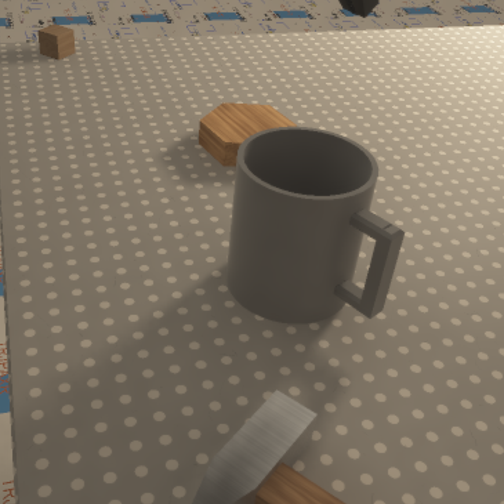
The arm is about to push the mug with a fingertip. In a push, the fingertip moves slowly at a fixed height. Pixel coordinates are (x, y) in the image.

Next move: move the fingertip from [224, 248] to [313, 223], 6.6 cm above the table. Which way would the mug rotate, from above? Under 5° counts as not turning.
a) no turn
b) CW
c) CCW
c

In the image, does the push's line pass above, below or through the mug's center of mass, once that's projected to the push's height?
Below it

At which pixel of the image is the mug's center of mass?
[302, 238]

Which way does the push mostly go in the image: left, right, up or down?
right
